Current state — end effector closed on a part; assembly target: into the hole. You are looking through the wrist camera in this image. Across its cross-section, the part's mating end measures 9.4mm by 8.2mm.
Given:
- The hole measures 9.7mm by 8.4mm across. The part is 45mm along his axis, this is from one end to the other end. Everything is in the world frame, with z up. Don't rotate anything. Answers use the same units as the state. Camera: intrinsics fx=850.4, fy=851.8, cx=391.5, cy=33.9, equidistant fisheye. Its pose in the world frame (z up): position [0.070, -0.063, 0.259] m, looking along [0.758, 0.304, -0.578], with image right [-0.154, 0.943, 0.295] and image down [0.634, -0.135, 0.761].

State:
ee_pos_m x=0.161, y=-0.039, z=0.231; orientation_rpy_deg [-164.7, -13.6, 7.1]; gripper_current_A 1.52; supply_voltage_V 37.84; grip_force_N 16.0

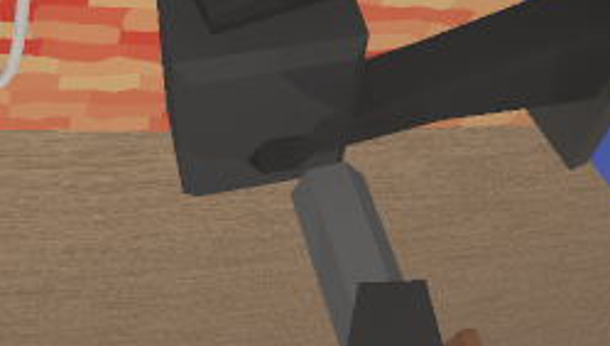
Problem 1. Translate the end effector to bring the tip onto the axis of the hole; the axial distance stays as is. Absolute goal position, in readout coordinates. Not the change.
x=0.163, y=-0.043, z=0.231

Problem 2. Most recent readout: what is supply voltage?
37.84 V
